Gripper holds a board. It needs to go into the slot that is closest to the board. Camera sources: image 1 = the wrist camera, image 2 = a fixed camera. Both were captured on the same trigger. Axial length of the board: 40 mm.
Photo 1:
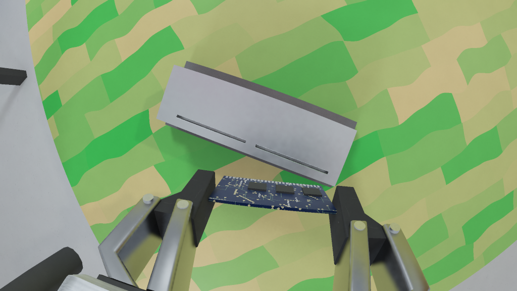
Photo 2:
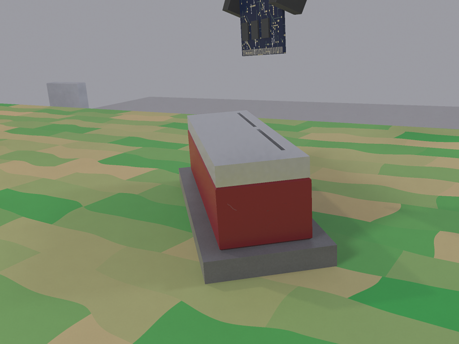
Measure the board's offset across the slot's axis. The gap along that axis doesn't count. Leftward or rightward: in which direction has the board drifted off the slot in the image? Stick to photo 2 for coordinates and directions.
Rightward
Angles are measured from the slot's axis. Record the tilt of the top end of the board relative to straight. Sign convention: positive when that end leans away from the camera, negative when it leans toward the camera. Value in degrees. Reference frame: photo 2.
3°
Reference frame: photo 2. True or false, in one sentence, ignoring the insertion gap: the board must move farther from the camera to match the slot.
True, it must move farther from the camera.
